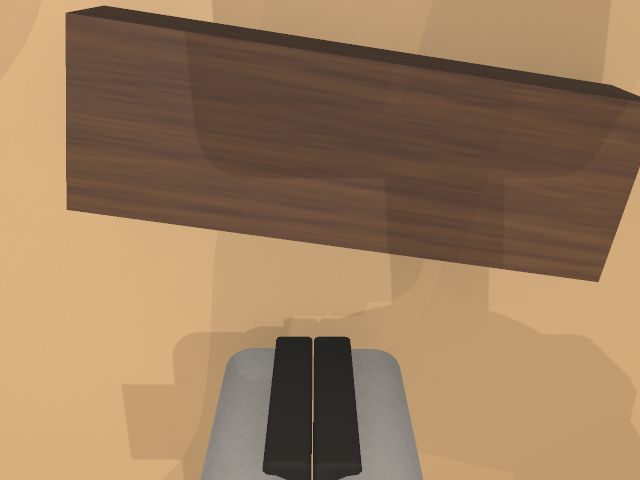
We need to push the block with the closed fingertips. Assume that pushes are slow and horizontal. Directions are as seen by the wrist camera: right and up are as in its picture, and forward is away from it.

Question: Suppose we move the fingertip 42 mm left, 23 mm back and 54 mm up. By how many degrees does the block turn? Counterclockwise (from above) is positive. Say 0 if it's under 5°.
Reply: -30
